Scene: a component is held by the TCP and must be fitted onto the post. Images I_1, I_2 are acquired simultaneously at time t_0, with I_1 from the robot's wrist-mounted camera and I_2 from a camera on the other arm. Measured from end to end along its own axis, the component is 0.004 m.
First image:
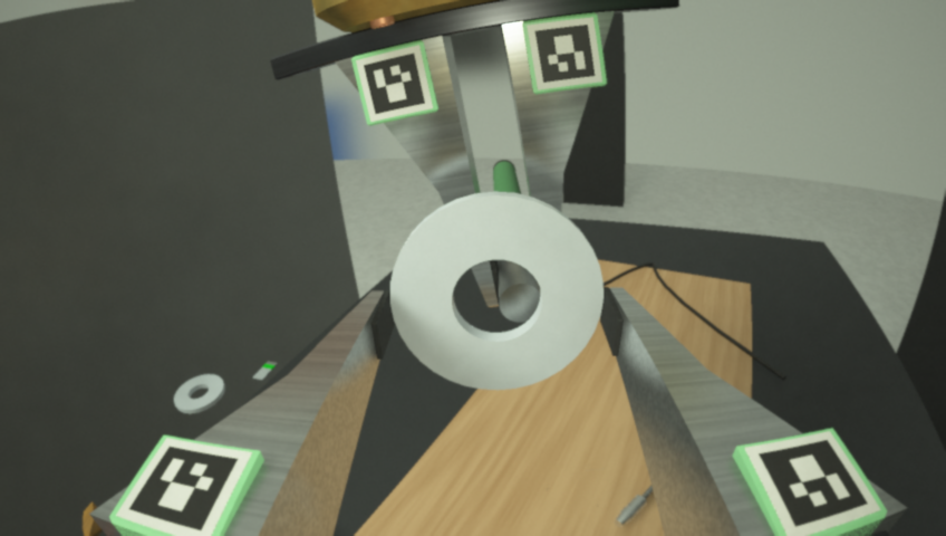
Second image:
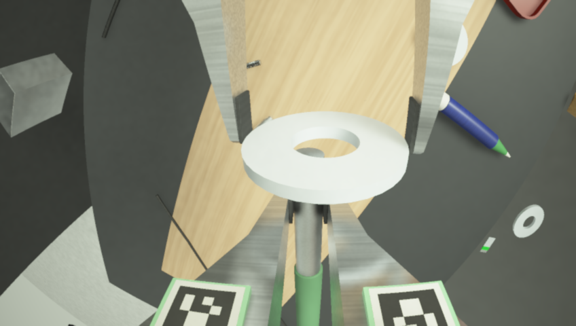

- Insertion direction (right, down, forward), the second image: [0.04, 0.88, 0.48]
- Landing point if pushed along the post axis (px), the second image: [324, 161]

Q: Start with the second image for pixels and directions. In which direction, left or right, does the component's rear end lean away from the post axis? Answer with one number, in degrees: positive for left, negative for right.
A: 1

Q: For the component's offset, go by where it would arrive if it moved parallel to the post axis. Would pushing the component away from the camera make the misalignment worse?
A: No

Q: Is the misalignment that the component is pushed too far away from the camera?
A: No
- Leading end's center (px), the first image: [496, 294]
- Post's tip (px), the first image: [520, 303]
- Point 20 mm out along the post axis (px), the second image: [306, 95]
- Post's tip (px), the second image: [307, 154]
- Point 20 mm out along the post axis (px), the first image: [525, 347]
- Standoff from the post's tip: 0.30 cm
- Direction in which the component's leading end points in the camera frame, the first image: [0.03, -0.36, 0.93]

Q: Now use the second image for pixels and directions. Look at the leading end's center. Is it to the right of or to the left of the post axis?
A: Right

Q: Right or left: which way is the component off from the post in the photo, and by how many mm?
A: Right, 5.5 mm
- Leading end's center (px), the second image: [325, 153]

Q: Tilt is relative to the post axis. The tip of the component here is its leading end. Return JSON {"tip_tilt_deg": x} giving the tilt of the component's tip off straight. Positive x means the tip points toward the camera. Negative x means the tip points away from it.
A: {"tip_tilt_deg": -2}
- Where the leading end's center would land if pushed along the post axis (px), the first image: [496, 288]
